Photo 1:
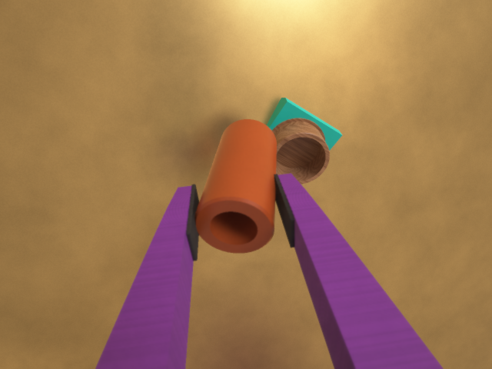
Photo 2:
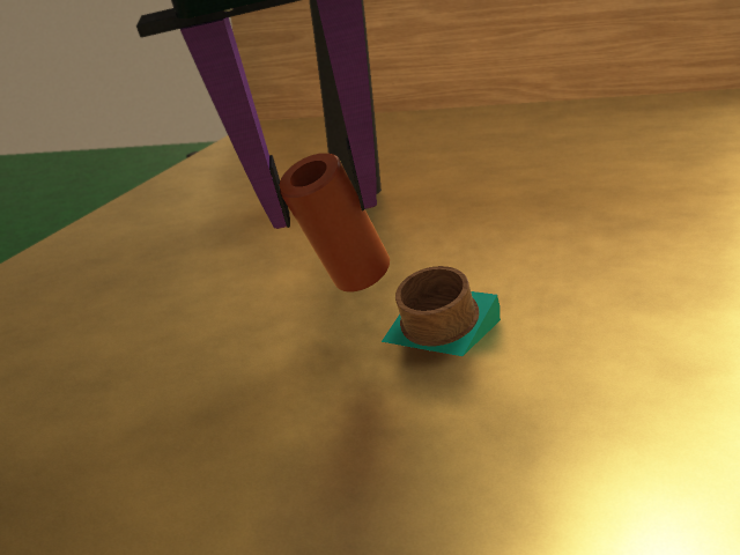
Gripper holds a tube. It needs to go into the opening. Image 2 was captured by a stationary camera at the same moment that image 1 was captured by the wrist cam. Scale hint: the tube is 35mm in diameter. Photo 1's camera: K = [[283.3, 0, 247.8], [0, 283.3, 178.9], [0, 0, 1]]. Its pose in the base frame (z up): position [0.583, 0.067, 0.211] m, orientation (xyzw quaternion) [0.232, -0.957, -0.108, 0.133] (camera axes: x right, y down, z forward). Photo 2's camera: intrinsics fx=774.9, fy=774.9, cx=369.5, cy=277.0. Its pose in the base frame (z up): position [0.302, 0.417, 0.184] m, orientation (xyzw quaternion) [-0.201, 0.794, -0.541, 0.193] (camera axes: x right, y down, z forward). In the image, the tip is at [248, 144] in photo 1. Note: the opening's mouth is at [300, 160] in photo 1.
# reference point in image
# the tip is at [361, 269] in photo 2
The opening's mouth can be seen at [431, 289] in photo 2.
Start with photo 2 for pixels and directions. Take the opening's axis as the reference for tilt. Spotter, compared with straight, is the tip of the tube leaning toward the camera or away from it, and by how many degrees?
Away from the camera, 3°

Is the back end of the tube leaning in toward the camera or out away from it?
toward

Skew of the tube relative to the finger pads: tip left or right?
right

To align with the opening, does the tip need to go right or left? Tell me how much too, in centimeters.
right, 3.4 cm

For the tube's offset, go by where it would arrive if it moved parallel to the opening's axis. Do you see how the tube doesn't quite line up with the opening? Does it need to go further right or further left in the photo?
It needs to go further right.

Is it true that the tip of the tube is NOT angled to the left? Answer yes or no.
yes

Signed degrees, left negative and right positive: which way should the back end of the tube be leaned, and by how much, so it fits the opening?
+8°

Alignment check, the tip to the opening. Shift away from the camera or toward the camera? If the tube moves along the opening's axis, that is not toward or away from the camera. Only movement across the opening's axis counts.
toward

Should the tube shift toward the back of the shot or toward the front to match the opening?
Toward the front
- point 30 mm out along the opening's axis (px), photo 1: [309, 184]
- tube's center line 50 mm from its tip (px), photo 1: [239, 197]
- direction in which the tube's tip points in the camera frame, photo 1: [0.09, -0.61, 0.79]
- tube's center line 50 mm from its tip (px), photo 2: [325, 203]
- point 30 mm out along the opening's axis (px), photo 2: [419, 246]
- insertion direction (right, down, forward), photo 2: [0.26, 0.77, 0.59]
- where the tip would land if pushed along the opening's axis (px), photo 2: [366, 284]
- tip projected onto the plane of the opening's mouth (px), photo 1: [248, 137]

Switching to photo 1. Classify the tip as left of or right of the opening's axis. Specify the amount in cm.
left, 3.1 cm
